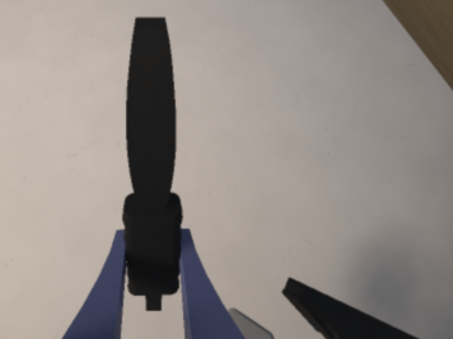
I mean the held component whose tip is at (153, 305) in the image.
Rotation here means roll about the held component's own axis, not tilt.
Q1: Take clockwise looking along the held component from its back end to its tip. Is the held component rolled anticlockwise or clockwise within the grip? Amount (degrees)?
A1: 0°
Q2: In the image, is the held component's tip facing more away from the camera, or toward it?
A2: Away
